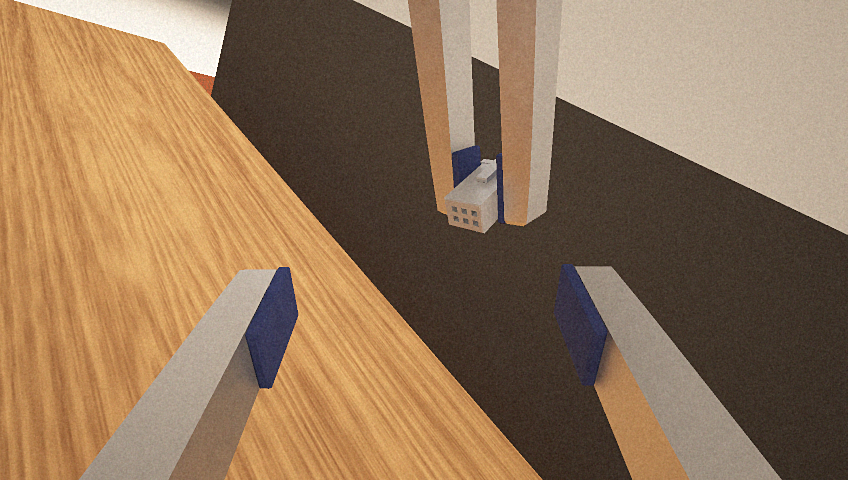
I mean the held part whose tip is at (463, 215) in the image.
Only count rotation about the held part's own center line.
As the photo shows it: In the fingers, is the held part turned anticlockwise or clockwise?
clockwise
